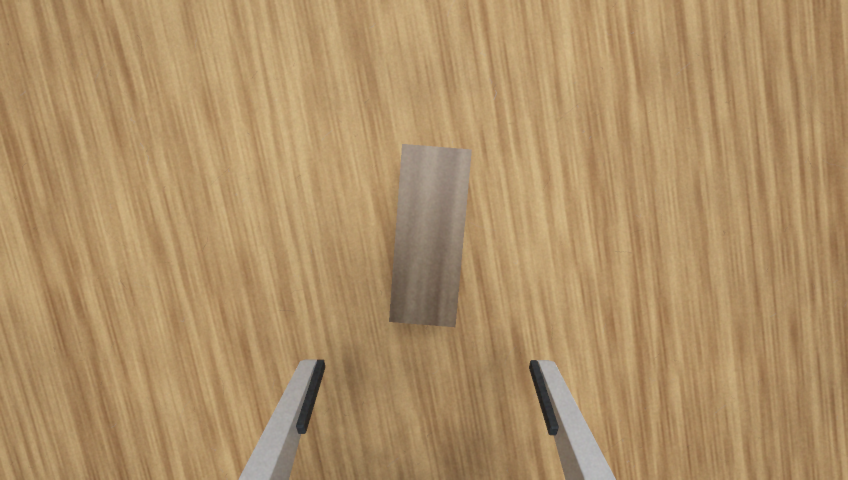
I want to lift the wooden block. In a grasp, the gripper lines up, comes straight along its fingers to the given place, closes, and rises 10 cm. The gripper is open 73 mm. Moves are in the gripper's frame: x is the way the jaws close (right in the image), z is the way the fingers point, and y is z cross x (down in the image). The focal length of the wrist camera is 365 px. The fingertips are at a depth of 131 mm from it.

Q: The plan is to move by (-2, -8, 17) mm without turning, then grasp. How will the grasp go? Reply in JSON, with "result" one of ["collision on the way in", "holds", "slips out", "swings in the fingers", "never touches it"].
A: {"result": "never touches it"}
